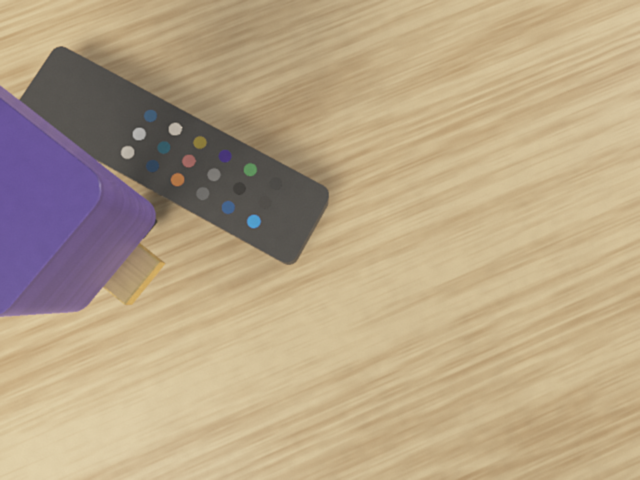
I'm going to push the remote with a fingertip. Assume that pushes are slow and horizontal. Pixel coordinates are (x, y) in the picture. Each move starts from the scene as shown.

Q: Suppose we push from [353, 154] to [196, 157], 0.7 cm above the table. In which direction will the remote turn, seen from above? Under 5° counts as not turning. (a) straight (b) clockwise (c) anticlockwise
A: b

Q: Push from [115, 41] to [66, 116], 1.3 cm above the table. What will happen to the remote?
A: It slides, and turns counterclockwise by about 20° (seen from above).

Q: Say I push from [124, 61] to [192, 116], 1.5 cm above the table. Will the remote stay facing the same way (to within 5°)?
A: Yes.

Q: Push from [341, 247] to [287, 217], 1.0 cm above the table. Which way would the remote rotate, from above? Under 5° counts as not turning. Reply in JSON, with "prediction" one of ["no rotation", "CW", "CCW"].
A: {"prediction": "no rotation"}

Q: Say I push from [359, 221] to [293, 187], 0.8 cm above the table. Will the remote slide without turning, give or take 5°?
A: Yes.

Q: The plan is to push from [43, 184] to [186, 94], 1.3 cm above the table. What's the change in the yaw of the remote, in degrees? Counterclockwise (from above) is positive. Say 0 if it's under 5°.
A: -36

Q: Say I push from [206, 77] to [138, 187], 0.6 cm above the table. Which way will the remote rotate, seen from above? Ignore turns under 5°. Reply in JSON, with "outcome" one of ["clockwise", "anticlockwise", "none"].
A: {"outcome": "anticlockwise"}

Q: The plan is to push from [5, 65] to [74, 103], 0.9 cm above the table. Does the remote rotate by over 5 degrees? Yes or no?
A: No

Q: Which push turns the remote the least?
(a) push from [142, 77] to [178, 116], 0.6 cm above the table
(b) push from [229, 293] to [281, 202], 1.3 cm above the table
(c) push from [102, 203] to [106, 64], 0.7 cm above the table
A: (a)

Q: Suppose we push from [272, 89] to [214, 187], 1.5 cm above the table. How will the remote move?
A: It slides, and turns clockwise by about 20° (seen from above).
